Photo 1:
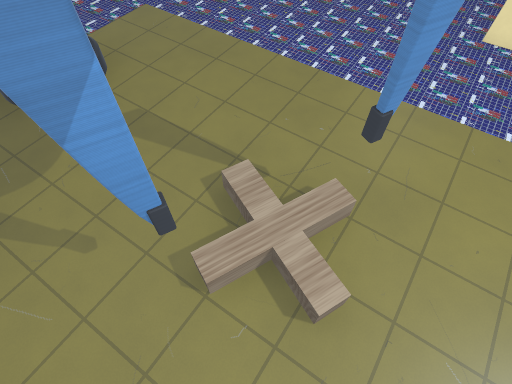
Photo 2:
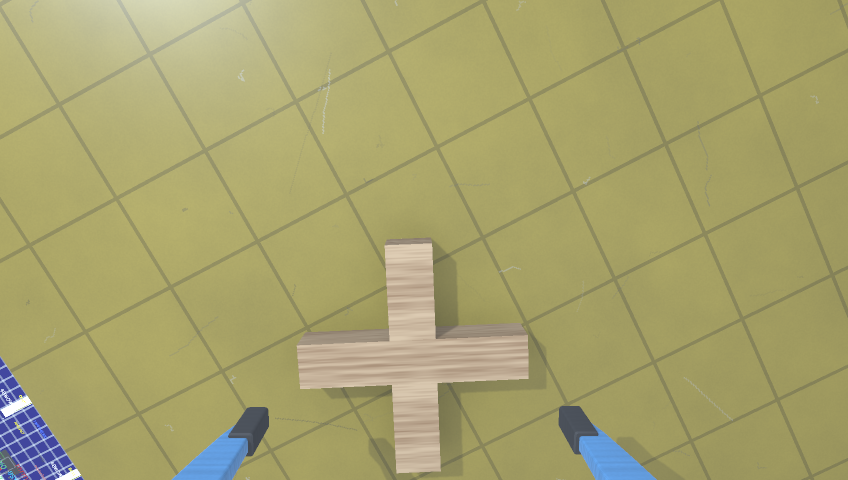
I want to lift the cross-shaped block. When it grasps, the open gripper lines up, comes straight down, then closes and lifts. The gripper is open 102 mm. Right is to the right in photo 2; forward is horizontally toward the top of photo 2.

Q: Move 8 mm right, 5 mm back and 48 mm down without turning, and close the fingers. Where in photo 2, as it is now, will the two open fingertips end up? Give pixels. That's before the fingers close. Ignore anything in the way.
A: (318, 375) and (546, 375)

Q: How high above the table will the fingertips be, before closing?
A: 10 mm

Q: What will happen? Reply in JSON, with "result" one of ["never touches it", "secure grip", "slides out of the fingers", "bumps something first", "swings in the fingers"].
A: {"result": "bumps something first"}
